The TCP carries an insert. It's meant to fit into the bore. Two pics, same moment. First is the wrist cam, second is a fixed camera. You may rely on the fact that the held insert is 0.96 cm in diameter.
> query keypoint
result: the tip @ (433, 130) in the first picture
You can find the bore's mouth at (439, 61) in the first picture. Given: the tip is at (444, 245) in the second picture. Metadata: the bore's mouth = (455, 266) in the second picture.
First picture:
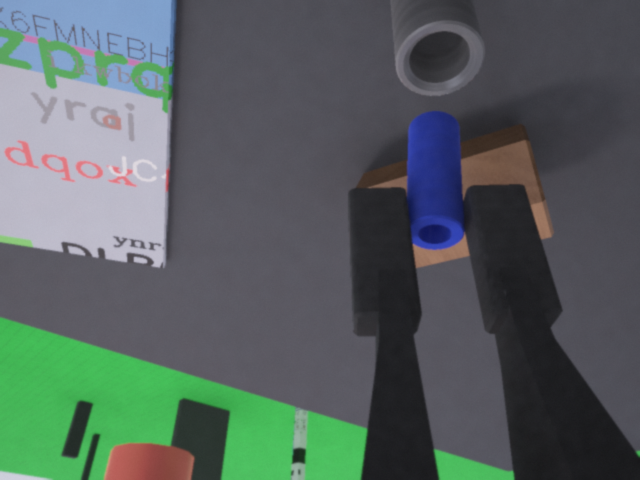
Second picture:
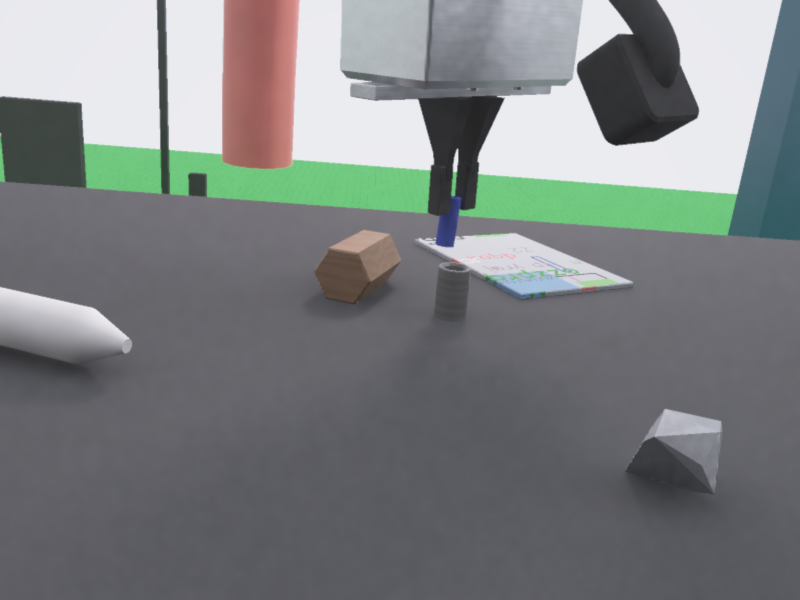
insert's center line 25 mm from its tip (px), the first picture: (434, 234)
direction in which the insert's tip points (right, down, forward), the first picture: [0.12, -0.81, 0.57]
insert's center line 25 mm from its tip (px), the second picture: (452, 196)
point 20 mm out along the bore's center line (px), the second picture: (459, 228)
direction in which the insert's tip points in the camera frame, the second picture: [-0.14, 0.95, 0.26]
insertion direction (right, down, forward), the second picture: [-0.08, 0.94, 0.33]
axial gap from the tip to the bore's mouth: 9.0 mm
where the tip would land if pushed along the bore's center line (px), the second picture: (442, 262)
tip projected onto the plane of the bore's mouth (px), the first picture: (429, 99)
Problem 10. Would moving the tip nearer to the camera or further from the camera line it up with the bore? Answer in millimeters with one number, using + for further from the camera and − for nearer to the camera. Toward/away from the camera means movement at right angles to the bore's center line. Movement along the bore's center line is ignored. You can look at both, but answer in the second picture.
-6.3
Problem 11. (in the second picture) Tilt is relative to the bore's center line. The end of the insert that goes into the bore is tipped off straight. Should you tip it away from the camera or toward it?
away
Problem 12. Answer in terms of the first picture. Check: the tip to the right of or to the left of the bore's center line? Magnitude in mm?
left, 3.0 mm
